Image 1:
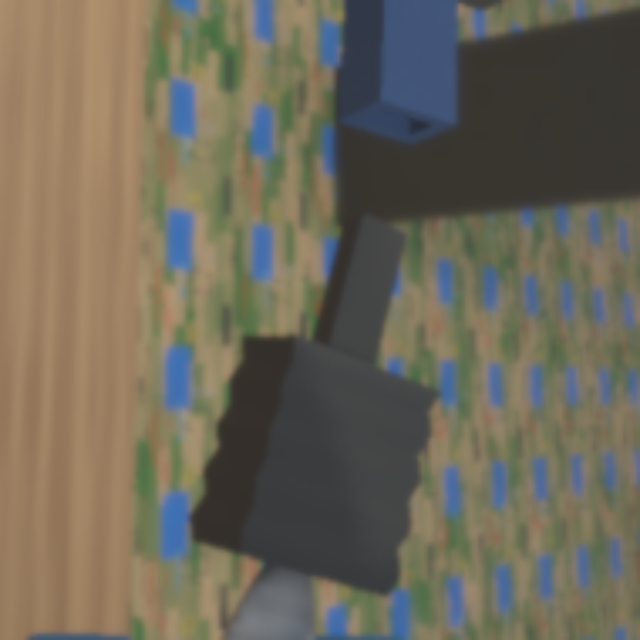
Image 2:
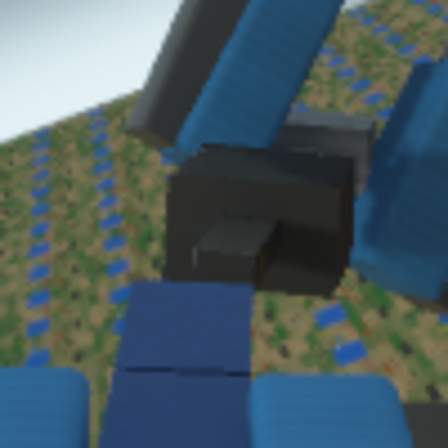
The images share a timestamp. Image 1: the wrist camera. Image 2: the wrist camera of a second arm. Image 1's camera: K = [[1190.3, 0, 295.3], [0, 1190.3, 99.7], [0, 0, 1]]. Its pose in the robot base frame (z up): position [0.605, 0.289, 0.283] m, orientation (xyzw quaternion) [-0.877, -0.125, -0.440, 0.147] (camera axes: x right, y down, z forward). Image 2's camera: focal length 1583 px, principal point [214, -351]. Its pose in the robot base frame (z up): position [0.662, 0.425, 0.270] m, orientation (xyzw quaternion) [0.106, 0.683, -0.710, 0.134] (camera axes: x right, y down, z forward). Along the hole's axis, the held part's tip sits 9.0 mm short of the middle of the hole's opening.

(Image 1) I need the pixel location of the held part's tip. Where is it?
[376, 224]
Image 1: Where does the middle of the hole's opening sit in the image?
[396, 123]
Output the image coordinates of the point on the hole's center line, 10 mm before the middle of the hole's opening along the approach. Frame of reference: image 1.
[393, 242]
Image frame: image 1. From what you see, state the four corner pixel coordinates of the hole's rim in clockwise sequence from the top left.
[359, 121], [384, 109], [434, 125], [408, 136]
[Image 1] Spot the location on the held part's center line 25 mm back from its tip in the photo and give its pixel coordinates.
[291, 557]
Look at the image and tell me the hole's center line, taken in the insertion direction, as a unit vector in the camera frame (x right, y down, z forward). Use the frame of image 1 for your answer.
[0.06, -0.92, 0.39]
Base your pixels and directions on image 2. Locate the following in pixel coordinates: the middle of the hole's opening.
[191, 328]
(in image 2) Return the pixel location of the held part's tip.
[223, 271]
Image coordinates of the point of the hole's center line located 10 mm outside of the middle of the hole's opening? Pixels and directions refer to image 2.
[198, 266]
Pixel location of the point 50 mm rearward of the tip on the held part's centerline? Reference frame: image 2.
[314, 145]
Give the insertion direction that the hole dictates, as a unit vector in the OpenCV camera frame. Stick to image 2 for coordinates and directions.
[-0.03, 0.00, -1.00]
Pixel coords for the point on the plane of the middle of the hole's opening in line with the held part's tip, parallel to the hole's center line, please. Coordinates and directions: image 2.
[219, 327]
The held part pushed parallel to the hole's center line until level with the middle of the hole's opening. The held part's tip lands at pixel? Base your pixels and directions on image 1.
[380, 117]
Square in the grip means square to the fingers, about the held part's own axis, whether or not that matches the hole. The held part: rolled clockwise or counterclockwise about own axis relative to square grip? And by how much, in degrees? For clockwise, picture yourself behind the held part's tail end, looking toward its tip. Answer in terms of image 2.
Clockwise, 29°
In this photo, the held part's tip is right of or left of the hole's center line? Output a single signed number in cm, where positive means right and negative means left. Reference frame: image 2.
0.18
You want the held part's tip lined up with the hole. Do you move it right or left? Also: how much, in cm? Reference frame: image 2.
Left, 0.18 cm
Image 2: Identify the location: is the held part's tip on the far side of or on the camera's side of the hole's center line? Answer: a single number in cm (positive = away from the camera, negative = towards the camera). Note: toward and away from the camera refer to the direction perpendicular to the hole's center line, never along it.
-0.02
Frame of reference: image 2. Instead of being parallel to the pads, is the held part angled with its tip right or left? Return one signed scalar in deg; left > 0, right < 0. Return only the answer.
15
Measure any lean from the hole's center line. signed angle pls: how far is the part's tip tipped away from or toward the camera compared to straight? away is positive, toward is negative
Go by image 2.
-7°
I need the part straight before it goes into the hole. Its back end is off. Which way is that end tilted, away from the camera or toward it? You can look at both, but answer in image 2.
Away from the camera.
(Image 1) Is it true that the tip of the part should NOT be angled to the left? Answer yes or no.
no
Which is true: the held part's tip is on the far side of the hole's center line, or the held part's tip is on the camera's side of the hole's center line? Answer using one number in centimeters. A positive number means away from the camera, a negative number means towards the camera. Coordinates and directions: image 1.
-0.12
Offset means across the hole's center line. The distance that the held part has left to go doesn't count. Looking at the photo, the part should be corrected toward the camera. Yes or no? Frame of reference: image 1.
No
